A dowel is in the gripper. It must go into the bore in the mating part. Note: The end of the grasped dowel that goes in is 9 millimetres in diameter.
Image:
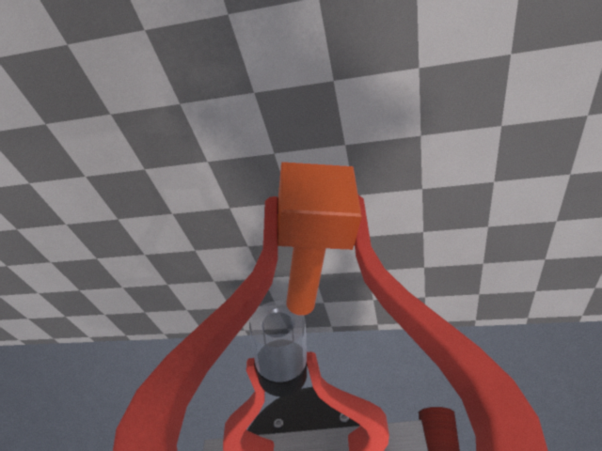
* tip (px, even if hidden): (300, 304)
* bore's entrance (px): (277, 323)
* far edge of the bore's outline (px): (276, 310)
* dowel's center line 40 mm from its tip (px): (315, 212)
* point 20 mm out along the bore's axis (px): (273, 282)
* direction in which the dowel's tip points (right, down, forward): [-0.10, 0.71, 0.70]
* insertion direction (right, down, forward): [0.03, 0.75, 0.66]
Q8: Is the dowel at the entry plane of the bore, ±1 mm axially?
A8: no
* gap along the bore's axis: 9.8 mm
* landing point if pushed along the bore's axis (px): (301, 323)
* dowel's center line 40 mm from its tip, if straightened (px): (295, 205)
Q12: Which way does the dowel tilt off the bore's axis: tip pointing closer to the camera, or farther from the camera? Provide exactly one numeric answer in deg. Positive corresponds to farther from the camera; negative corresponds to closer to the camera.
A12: +4
